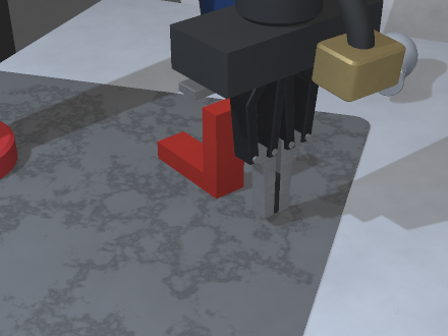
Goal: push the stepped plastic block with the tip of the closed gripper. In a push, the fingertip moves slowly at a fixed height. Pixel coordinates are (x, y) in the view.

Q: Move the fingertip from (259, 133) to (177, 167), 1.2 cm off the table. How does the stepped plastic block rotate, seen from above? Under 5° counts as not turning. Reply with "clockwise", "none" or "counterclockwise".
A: counterclockwise

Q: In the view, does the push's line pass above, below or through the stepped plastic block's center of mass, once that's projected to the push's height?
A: Above it

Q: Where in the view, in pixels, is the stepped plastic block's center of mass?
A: (209, 153)
